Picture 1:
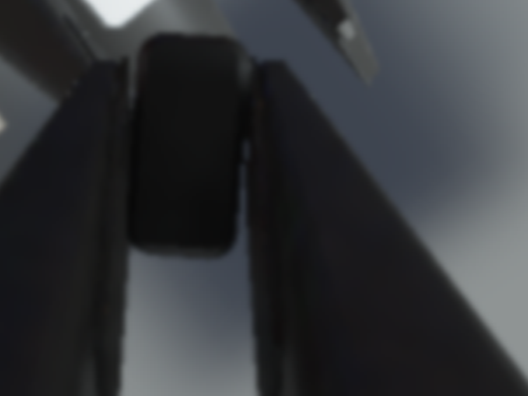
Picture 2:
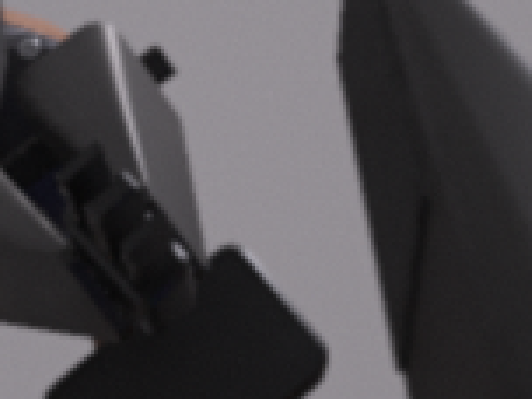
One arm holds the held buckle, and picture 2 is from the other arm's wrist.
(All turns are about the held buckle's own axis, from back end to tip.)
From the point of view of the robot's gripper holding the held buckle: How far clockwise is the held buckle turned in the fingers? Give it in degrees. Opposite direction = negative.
4
